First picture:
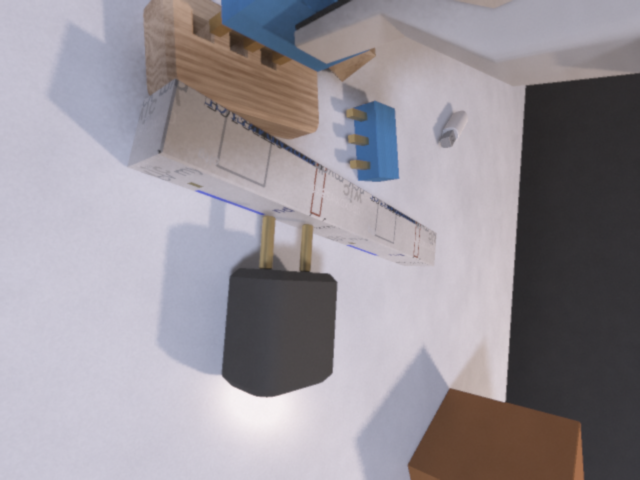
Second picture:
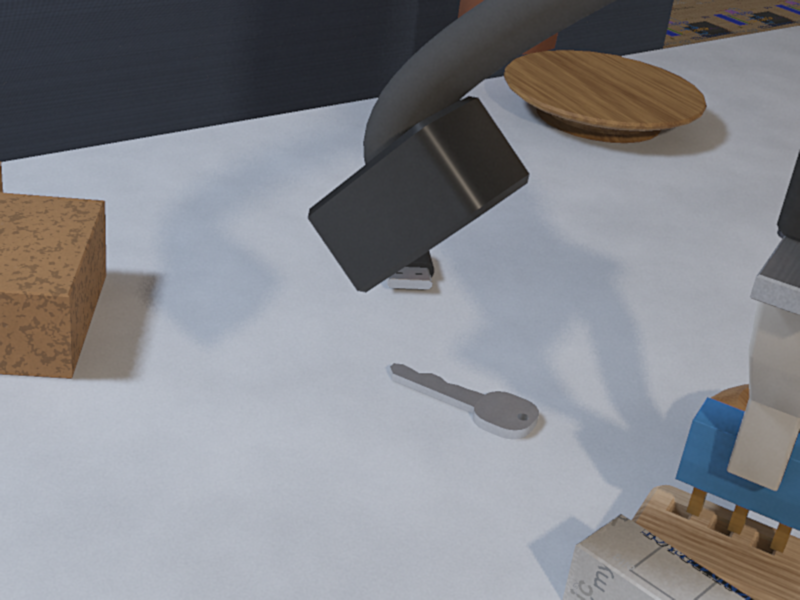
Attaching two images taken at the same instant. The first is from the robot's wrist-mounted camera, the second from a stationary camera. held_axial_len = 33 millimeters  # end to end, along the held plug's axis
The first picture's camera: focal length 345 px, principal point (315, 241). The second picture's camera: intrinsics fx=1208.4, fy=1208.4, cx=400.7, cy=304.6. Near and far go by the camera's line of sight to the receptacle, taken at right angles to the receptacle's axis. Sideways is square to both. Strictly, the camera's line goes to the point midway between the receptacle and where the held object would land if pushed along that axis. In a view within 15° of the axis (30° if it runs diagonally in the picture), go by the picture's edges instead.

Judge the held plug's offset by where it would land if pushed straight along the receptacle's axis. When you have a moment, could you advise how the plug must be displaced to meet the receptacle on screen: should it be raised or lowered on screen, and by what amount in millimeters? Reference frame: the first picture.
Raised, 2 mm

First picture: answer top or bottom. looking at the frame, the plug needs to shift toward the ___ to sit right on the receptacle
top

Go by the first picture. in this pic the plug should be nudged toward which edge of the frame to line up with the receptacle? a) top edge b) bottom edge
a

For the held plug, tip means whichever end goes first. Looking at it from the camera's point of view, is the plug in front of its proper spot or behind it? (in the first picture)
behind

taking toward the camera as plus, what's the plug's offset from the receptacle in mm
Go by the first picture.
-3 mm

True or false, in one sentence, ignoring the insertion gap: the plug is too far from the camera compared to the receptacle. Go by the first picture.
True, it is too far from the camera.
